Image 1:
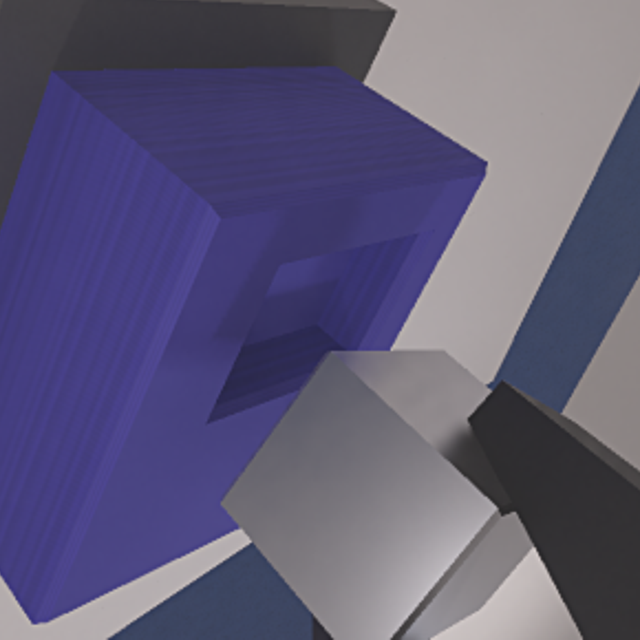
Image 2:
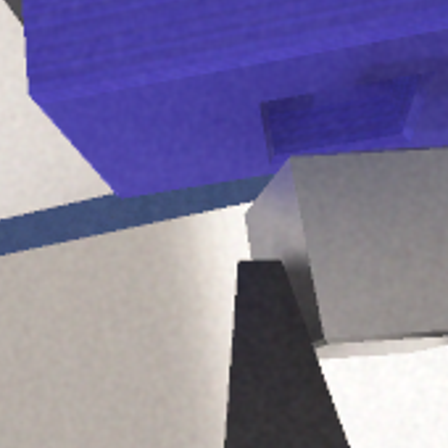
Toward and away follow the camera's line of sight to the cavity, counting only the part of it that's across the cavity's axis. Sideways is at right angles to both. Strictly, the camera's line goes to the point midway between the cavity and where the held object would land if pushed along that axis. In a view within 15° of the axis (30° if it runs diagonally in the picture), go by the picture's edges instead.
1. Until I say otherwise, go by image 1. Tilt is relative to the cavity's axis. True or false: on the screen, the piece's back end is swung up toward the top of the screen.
False
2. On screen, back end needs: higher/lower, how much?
Higher, 2°
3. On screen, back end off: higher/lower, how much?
Lower, 2°
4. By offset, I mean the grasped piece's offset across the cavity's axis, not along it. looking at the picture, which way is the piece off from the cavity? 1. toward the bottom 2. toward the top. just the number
1
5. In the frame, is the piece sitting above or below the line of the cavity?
Below
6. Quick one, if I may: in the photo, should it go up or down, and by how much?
Up, 9.9 mm
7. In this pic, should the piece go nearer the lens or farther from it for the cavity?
Farther
